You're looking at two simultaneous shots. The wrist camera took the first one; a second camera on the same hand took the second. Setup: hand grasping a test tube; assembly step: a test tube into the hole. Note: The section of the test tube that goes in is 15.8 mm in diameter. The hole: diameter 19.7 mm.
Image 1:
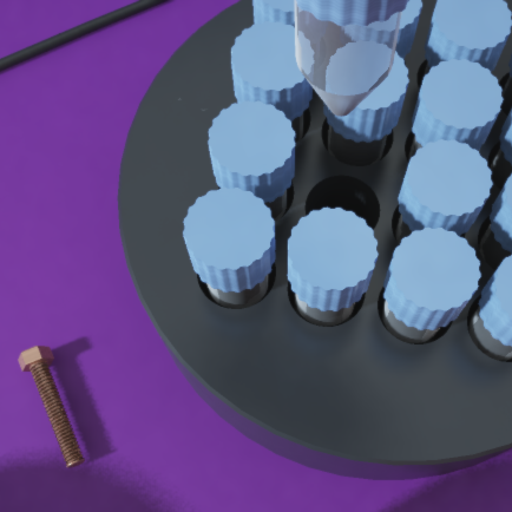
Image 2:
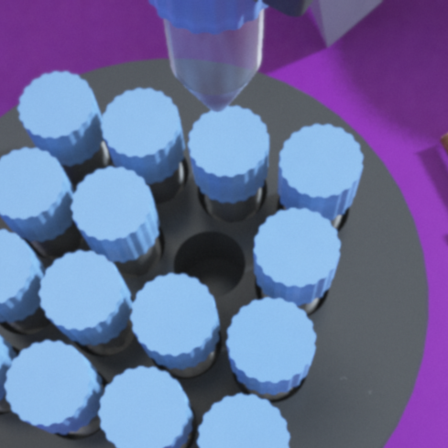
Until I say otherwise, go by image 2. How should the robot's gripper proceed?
Shift the test tube 6.9 mm left and 8.7 mm closer to the camera. Then guide it straight in.
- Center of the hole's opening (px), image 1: (342, 208)
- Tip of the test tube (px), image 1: (341, 107)
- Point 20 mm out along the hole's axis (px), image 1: (349, 169)
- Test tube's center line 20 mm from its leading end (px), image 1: (346, 28)
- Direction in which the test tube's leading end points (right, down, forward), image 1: [-0.05, 0.32, 0.94]
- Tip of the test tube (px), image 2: (217, 102)
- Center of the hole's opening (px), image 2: (209, 264)
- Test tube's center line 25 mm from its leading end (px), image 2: (212, 10)
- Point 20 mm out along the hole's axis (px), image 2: (203, 234)
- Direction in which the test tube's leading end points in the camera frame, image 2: [0.07, 0.26, 0.96]
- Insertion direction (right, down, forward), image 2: [0.10, 0.28, 0.96]
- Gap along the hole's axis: 59.4 mm
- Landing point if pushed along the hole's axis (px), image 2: (230, 231)
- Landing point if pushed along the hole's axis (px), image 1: (324, 243)
